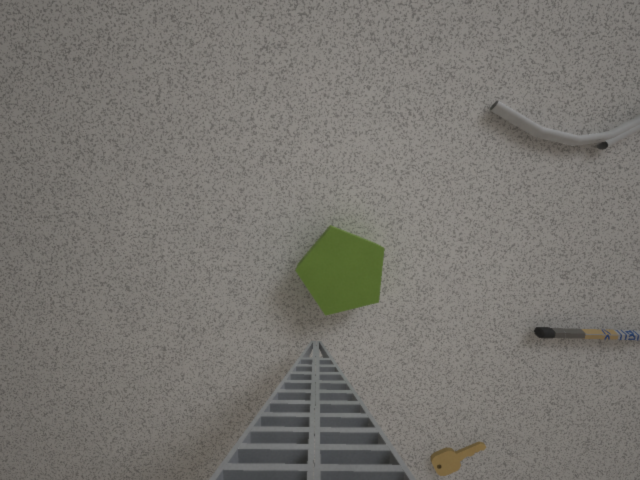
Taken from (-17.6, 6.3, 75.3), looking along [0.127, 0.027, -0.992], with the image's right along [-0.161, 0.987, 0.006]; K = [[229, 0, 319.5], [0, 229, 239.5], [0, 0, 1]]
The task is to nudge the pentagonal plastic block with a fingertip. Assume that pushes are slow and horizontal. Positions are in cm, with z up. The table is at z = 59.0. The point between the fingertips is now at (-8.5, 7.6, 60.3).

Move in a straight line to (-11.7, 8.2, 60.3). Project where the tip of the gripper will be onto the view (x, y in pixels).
(331, 300)

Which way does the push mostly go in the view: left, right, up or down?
up

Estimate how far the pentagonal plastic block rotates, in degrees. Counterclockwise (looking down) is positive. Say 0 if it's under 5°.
0

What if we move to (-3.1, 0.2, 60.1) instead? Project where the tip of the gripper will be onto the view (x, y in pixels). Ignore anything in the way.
(203, 395)
